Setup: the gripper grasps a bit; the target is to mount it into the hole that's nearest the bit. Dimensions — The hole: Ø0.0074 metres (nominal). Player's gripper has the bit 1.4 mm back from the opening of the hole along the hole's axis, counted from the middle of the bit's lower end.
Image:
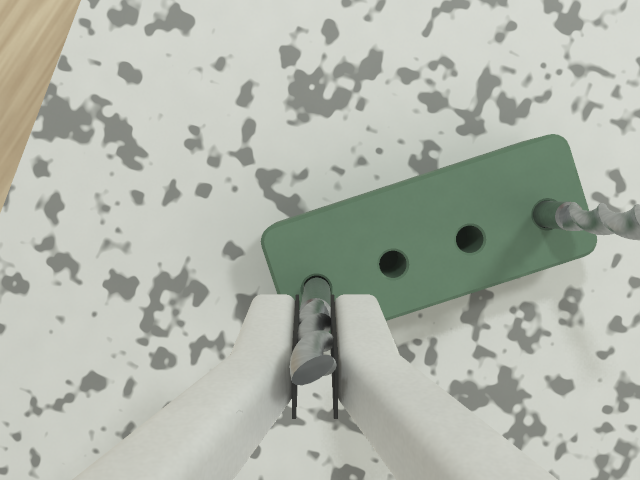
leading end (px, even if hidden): (316, 290)
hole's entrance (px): (316, 289)
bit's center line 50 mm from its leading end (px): (315, 323)
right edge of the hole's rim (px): (330, 289)
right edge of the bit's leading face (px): (327, 290)
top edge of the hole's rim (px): (316, 275)
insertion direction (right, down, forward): [0.00, -0.06, 1.00]
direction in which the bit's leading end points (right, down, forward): [0.01, -0.06, 1.00]
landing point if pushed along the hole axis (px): (316, 289)
